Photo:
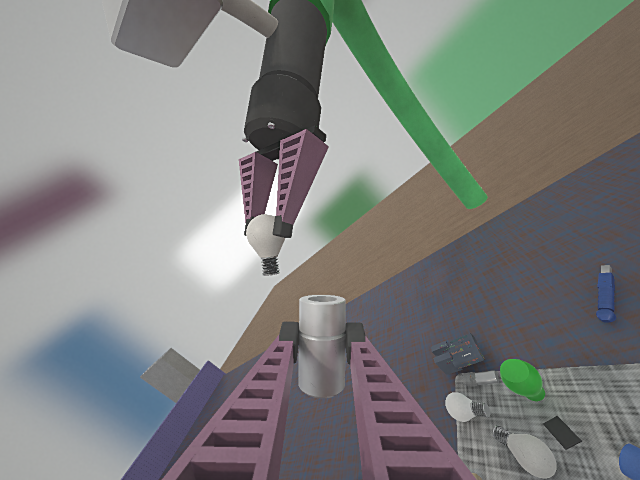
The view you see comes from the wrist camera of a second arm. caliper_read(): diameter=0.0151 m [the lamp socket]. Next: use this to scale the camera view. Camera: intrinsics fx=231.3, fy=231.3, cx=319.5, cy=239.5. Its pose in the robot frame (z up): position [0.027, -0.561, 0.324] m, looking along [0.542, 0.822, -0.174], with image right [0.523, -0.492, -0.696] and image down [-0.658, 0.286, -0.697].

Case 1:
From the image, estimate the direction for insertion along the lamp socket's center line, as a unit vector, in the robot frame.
[-0.69, 0.24, -0.68]
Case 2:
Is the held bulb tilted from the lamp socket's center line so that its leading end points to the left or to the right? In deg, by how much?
8° right
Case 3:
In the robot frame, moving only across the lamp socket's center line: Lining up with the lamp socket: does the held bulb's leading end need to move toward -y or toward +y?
-y
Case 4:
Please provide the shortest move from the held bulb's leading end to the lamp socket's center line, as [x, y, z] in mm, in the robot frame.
[-9.5, -68.2, -14.9]
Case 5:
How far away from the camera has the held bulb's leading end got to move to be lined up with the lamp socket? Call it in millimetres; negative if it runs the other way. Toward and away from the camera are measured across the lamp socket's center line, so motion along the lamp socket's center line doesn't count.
-62.8
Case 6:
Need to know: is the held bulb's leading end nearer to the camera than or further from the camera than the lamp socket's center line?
further
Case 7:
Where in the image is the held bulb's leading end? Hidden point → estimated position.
[271, 274]
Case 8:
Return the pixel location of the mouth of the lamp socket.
[322, 298]
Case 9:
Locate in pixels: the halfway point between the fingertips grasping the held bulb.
[265, 236]
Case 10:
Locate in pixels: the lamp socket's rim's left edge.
[307, 299]
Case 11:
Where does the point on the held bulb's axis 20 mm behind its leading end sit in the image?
[268, 248]
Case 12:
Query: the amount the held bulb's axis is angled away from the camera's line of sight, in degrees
81
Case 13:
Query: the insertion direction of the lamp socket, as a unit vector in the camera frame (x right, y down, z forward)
[-0.01, 1.00, -0.06]
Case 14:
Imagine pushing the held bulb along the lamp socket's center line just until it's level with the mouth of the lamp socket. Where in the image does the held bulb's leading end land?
[271, 283]
